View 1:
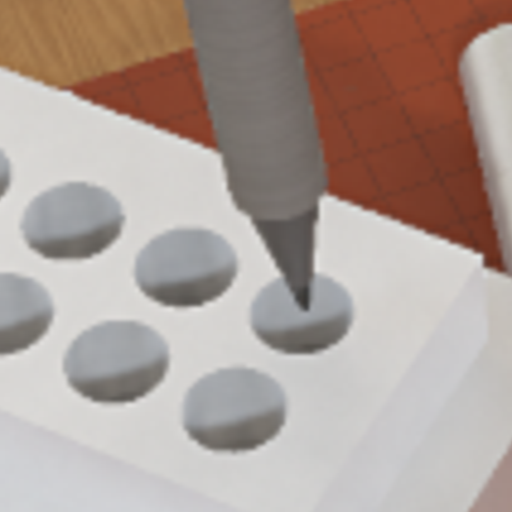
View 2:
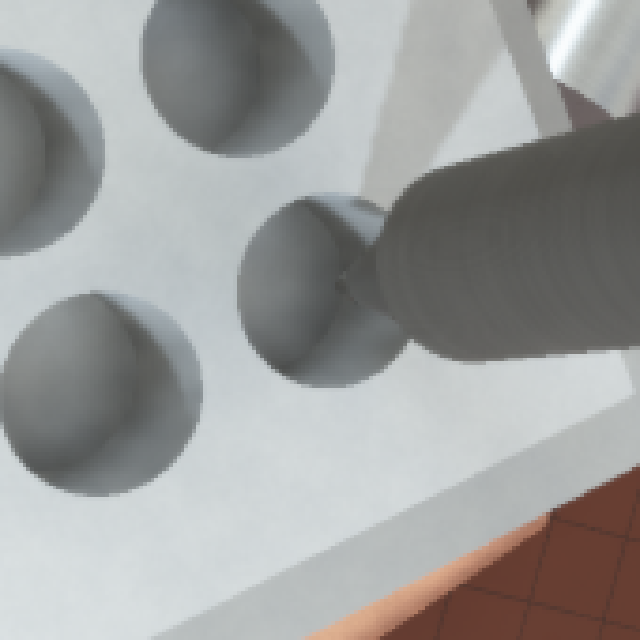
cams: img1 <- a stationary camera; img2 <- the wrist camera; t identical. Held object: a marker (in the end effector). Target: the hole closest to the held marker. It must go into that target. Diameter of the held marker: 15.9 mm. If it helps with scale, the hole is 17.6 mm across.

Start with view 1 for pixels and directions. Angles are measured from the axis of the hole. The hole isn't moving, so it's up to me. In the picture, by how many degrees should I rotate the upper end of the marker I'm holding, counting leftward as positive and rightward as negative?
-3°

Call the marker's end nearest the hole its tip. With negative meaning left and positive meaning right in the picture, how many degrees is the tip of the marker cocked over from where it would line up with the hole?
3°

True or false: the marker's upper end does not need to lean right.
false

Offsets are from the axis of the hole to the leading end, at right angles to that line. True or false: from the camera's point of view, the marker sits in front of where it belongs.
False

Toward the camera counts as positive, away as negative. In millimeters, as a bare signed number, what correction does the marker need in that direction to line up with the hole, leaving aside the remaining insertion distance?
0.9

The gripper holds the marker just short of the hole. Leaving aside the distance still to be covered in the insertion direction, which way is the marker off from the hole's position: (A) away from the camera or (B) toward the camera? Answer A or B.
A

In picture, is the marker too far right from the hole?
Yes

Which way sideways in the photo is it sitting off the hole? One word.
right

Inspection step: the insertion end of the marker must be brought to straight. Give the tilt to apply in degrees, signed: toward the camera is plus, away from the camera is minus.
-5°
